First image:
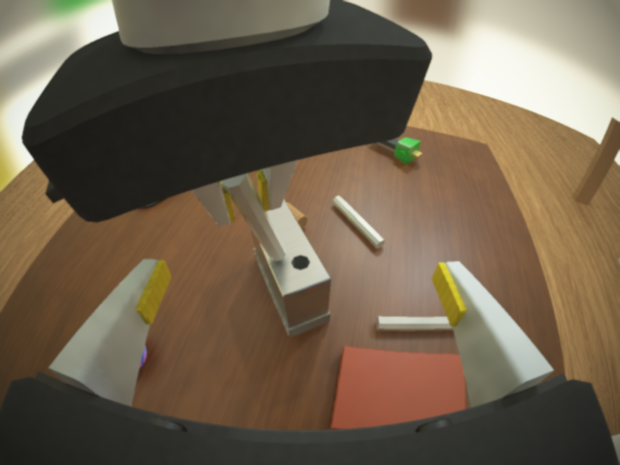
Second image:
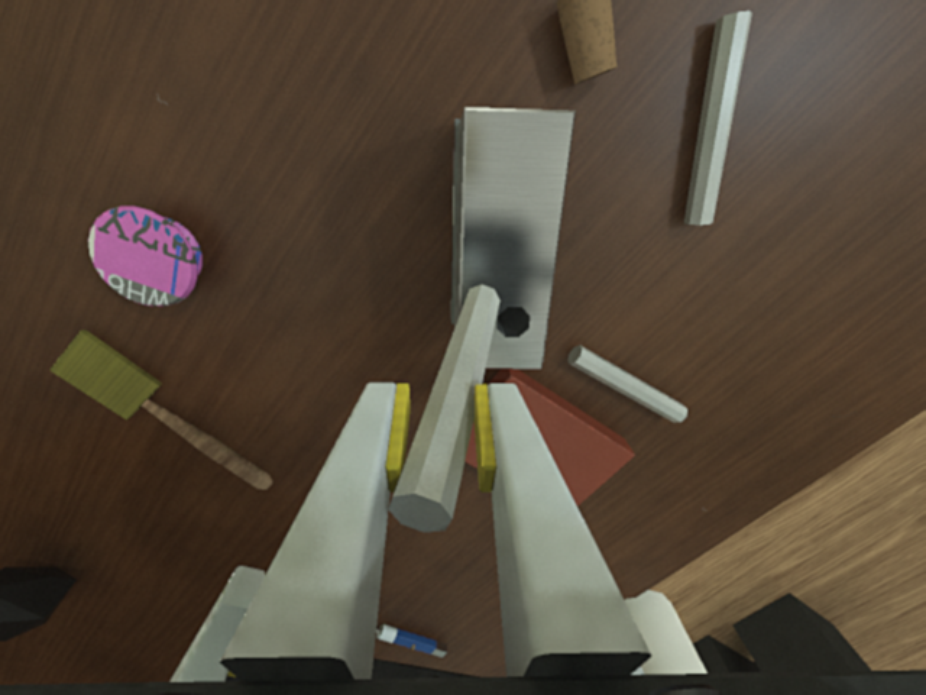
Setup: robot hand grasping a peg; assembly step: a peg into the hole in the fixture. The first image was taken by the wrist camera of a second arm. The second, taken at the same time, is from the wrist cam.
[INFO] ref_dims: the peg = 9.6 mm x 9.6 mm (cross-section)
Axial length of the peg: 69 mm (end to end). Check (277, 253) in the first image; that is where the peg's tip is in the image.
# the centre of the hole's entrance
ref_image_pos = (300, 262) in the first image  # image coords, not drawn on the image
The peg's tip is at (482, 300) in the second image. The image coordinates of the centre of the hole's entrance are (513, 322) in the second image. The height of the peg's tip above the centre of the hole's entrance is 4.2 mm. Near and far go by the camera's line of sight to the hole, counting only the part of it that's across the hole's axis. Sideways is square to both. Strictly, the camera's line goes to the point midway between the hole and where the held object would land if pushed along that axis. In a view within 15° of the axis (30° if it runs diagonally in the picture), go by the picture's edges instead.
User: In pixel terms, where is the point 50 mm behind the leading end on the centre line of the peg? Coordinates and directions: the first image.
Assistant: (249, 205)

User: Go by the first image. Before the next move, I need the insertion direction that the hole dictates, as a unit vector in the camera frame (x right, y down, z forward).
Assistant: [0.01, 0.68, 0.73]

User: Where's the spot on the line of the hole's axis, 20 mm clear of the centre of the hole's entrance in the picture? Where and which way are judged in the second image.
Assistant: (525, 349)

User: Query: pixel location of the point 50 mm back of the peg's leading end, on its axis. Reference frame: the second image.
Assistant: (446, 422)

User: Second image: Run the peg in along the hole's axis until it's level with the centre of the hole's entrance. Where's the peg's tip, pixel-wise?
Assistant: (481, 295)

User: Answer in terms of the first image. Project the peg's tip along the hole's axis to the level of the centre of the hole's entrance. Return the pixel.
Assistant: (278, 257)

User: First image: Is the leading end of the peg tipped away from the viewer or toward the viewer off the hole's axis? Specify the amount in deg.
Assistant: Away, 14 degrees

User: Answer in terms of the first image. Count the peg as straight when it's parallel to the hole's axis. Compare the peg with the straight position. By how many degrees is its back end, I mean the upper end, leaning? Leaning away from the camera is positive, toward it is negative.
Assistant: -14°

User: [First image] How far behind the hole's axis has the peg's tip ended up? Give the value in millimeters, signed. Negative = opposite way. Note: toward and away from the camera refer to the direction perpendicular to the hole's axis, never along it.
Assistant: 5.3

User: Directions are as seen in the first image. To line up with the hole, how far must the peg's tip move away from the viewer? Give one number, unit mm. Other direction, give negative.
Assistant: -5.3

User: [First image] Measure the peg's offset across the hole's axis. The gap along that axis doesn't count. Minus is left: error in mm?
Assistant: -12.7 mm
